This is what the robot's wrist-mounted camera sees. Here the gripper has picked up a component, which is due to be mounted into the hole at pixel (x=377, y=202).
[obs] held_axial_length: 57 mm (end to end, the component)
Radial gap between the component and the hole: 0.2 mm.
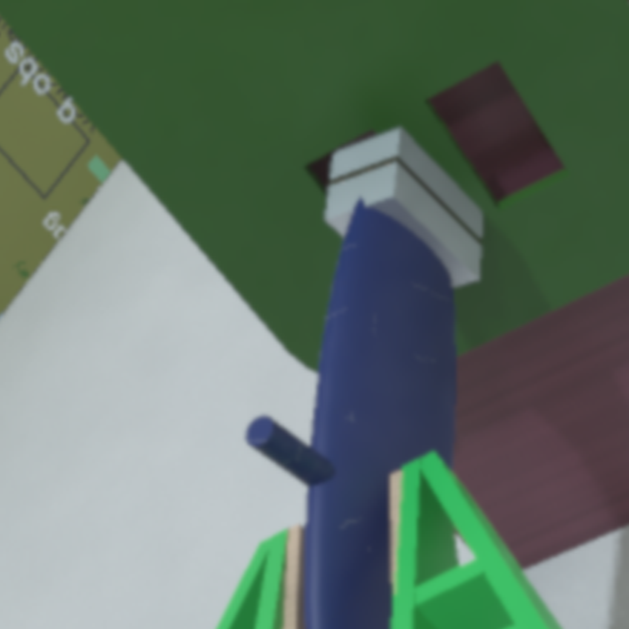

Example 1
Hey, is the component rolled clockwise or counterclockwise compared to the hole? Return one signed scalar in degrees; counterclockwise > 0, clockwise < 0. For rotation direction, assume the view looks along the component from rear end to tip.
3
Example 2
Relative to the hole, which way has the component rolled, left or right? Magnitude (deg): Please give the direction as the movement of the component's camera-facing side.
left, 3 degrees
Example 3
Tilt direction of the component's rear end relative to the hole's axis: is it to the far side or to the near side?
far side
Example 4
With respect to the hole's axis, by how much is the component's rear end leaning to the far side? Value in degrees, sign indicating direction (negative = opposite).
17
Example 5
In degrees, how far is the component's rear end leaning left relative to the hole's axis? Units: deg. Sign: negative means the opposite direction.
9
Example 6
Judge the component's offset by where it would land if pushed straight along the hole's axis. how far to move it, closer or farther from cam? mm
farther, 4 mm
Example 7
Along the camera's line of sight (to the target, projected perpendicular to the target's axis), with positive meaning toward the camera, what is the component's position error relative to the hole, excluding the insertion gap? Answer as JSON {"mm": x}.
{"mm": 4}
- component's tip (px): (410, 180)
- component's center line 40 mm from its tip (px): (378, 521)
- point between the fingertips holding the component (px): (359, 514)
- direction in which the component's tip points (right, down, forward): [0.09, -0.87, 0.48]
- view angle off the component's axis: 52 degrees
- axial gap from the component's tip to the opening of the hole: 3 mm
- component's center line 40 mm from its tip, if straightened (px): (441, 440)
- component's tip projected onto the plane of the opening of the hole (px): (408, 165)
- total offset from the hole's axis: 6 mm
